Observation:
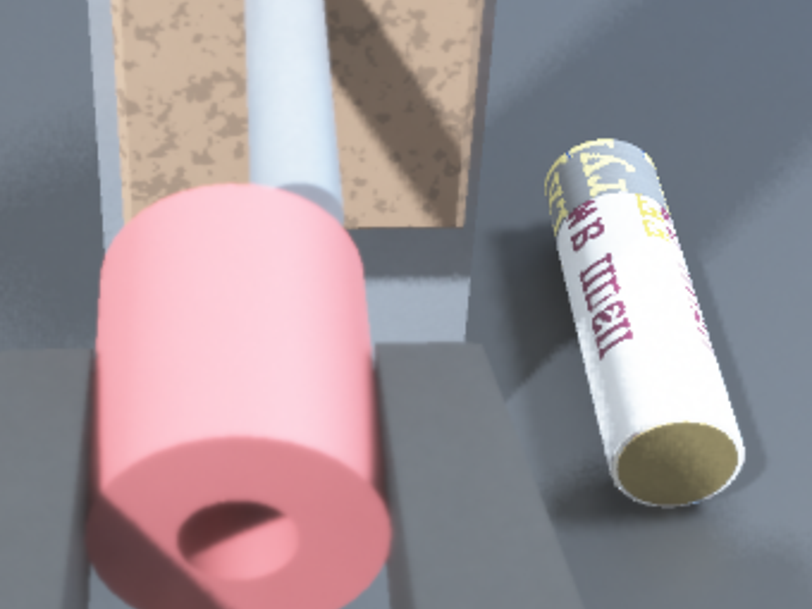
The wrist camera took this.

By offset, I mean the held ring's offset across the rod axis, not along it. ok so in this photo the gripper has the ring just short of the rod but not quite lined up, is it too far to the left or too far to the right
too far to the left
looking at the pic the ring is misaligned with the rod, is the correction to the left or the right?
to the right
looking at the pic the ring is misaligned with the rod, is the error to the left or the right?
to the left
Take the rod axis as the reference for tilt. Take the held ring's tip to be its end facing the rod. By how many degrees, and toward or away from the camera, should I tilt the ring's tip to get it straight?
2 degrees, away from the camera.
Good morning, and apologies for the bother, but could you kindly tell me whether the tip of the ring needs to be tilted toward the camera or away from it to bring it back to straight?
Away
